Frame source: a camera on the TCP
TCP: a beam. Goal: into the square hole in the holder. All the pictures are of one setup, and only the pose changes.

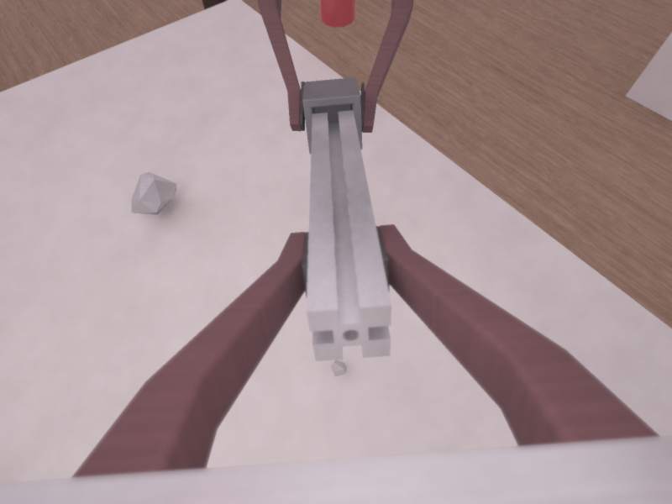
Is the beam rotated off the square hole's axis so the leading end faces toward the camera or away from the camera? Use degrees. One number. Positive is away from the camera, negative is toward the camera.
0
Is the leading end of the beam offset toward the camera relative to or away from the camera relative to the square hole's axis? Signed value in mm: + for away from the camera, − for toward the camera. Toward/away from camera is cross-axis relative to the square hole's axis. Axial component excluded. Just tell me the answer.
0.0
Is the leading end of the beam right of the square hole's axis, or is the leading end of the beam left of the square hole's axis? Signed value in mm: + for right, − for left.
0.0
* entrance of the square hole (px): [333, 126]
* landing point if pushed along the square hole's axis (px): [333, 126]

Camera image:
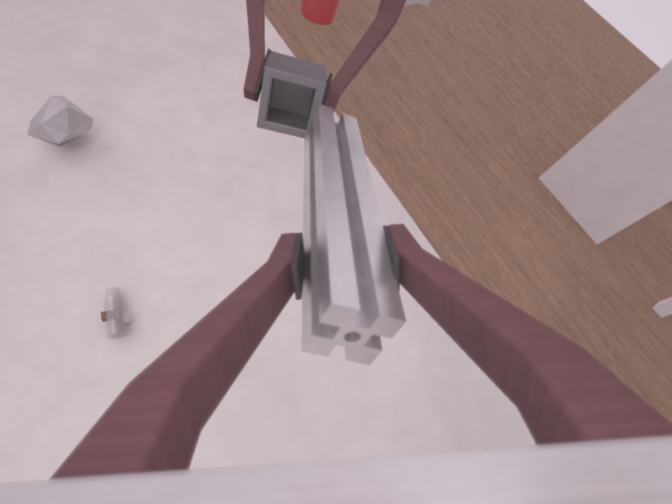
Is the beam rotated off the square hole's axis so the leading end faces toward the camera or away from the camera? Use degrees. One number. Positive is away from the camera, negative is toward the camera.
-1
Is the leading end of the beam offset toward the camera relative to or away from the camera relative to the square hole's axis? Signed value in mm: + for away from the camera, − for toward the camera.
9.9
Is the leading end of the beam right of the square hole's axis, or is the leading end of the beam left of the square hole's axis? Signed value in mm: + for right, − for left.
19.8
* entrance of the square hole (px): [290, 106]
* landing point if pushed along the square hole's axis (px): [329, 128]

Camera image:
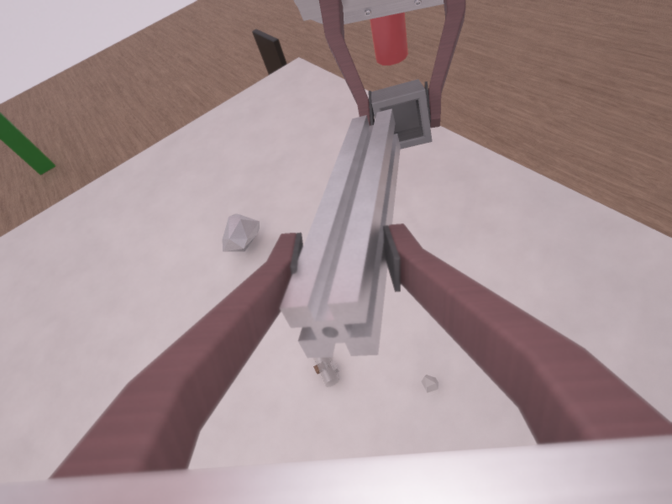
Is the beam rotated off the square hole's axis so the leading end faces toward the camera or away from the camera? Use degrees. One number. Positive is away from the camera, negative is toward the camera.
-4
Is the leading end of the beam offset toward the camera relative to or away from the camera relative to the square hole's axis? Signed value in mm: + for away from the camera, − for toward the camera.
-5.6
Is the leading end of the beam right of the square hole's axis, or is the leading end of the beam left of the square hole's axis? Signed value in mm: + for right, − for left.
-14.2
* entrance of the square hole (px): [402, 123]
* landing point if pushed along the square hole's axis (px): [375, 119]

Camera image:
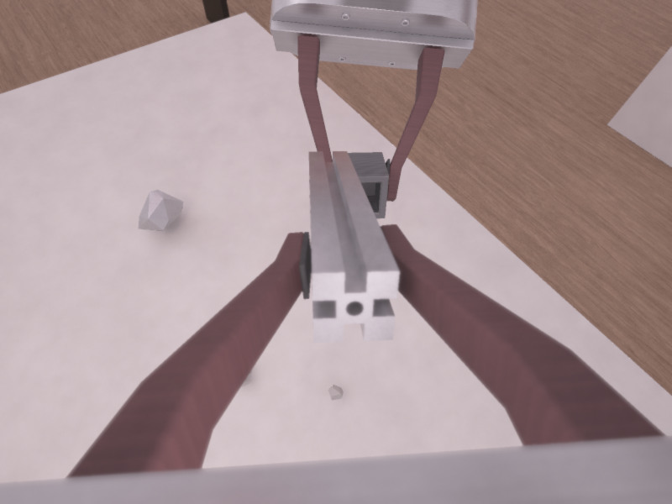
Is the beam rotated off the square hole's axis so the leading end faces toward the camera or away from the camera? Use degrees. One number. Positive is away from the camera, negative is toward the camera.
13
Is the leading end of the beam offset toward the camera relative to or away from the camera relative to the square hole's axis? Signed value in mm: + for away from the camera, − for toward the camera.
-23.7
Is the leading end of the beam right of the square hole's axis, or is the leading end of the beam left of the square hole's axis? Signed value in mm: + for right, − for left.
-17.3
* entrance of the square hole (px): [362, 199]
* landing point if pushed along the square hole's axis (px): [327, 165]

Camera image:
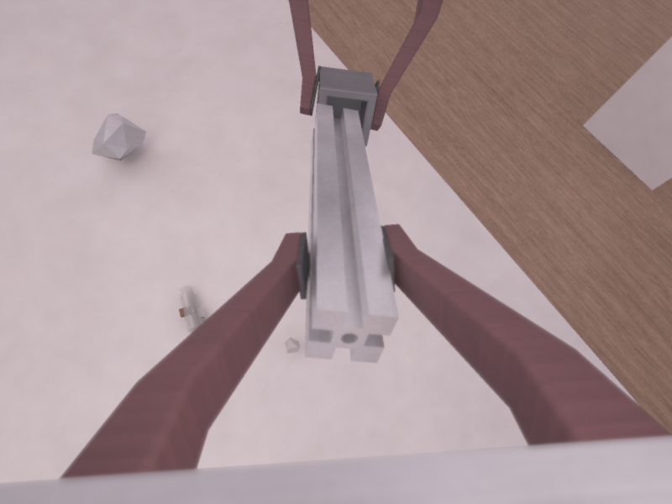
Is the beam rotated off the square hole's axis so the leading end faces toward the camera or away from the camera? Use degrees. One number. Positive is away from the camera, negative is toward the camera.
2
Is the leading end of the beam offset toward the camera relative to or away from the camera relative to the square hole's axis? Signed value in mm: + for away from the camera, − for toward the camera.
-1.5
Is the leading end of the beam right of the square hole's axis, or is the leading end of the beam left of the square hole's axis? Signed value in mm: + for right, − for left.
-5.8
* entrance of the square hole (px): [344, 119]
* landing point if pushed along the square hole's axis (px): [333, 117]

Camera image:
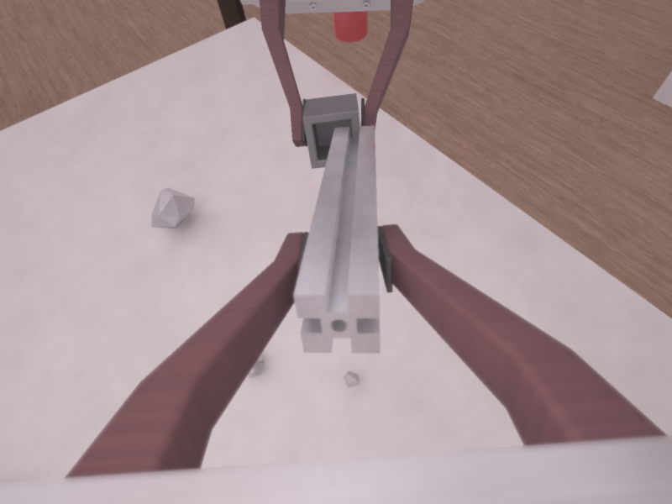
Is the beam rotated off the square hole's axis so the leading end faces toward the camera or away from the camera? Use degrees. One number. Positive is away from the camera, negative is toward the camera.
3
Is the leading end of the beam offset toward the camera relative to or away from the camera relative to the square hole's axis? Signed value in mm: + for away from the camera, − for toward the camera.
0.0
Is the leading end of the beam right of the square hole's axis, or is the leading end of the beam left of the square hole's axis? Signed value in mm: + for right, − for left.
11.2
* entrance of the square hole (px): [334, 141]
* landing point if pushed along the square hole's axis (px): [355, 140]

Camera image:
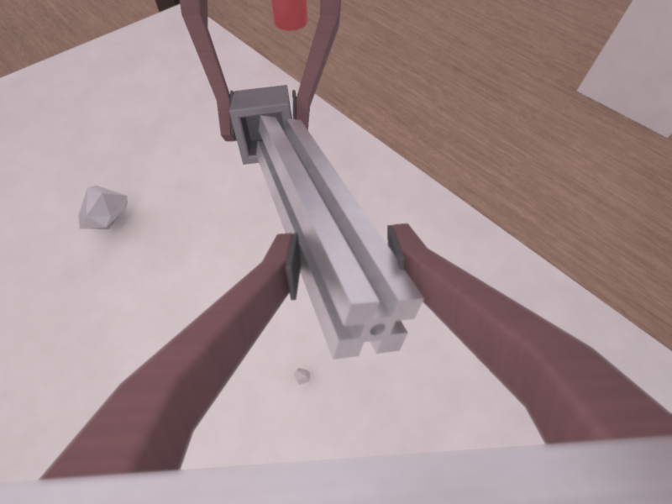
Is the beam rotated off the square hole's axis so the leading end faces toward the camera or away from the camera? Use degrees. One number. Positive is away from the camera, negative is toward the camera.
2
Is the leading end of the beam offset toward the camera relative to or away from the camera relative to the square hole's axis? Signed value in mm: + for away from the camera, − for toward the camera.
-1.6
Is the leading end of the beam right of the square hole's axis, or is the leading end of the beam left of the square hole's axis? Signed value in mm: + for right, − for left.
6.7
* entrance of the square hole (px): [264, 135]
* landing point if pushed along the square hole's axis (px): [278, 133]

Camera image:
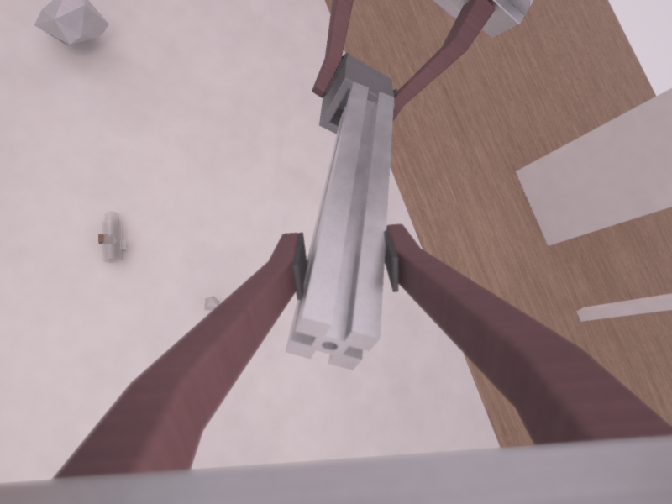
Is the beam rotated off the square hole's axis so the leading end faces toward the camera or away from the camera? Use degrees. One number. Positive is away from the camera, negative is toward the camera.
1
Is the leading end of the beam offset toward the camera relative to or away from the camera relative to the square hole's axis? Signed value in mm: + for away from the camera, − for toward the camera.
-9.7
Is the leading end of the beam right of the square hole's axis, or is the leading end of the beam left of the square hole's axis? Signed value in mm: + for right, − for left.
5.1
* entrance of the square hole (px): [356, 116]
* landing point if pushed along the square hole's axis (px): [366, 97]
